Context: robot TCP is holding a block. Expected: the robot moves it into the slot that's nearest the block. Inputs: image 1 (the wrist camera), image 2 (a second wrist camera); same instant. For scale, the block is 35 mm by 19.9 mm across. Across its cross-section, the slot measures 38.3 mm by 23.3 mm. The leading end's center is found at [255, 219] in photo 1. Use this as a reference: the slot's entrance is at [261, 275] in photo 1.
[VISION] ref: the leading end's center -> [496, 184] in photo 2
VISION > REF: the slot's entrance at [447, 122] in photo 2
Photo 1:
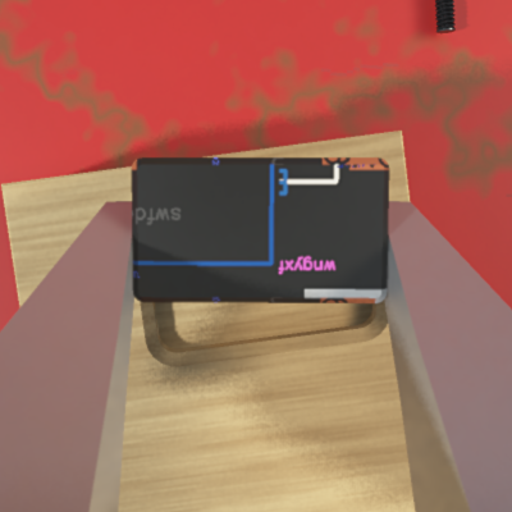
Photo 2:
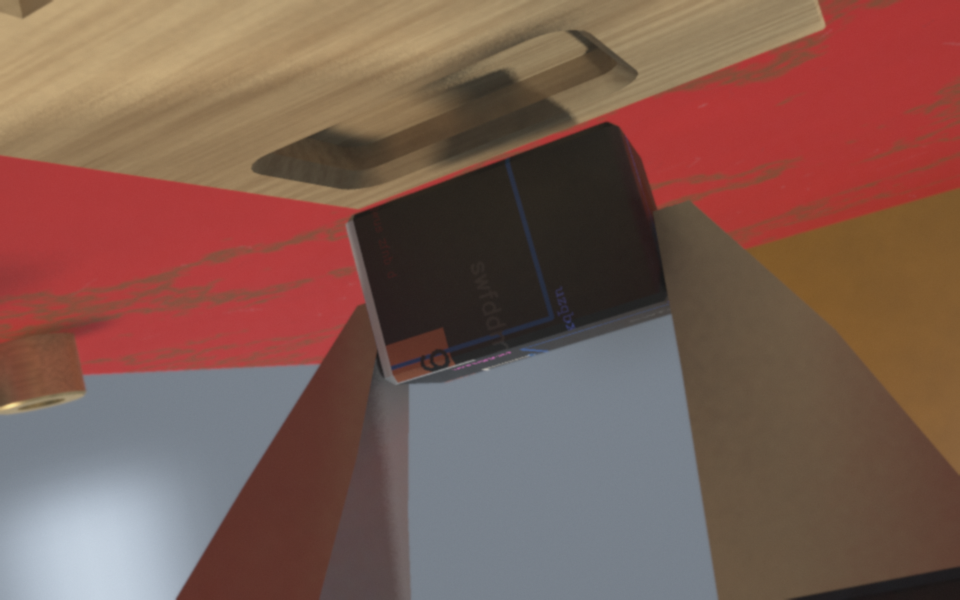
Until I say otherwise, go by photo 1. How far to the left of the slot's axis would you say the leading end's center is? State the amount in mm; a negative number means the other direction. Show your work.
Leading end at [255, 219], slot at [261, 275]
Gap along the axis ≈ 6.5 mm
Pushed straight in, it lands at [253, 217]
Its miss has a component of 7.7 px to the left
Scale that way ≈ 5.87 px/mm
Offset = 7.7 / 5.87 = 1.3 mm
=> 1.3
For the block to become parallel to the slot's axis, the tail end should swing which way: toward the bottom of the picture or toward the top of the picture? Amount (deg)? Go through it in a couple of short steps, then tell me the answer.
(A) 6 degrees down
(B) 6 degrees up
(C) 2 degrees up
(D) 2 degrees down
Leading end at [255, 219]
20 mm back along its center line: [259, 230]
If it were straight, that would be at [263, 224]
The difference has a component of 6.1 px toward the bottom of the picture
At about 7.3 px/mm, that's 6.1 / 7.3 = 0.8 mm
Its tail end leans asin(0.8 / 20) = 2° that way, so its leading end points toward the top of the picture
=> C
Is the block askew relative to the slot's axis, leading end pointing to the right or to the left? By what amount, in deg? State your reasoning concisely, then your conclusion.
Leading end at [255, 219]
20 mm back along its center line: [259, 230]
If it were straight, that would be at [263, 224]
The difference has a component of 3.4 px to the left
At about 7.31 px/mm, that's 3.4 / 7.31 = 0.5 mm
Its tail end leans asin(0.5 / 20) = 1° that way, so its leading end points to the right
=> Right, 1 degree
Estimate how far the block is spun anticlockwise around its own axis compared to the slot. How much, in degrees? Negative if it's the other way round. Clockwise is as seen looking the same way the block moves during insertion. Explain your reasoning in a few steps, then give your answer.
Across its leading end, its midline runs from [153, 219] to [358, 219]
Matched to the slot, that would run from [154, 232] to [357, 205]
So it's rolled about 8° clockwise
=> -8
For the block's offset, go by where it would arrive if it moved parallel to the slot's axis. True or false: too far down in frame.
False
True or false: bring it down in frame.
True
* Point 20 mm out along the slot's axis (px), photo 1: [269, 290]
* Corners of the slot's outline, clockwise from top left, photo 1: [140, 223], [364, 193], [380, 327], [159, 357]
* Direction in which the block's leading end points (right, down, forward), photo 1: [0.02, -0.11, 0.99]
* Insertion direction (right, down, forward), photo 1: [-0.01, -0.07, 1.00]
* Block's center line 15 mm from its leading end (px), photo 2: [528, 298]
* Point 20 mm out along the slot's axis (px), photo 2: [491, 287]
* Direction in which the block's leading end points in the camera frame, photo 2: [-0.26, -0.95, 0.16]
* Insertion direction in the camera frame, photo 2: [-0.26, -0.96, 0.11]
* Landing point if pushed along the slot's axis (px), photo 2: [482, 135]
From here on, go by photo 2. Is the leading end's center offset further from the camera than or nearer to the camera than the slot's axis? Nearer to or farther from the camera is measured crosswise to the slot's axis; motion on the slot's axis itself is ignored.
Further
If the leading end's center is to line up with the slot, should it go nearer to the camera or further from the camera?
Nearer
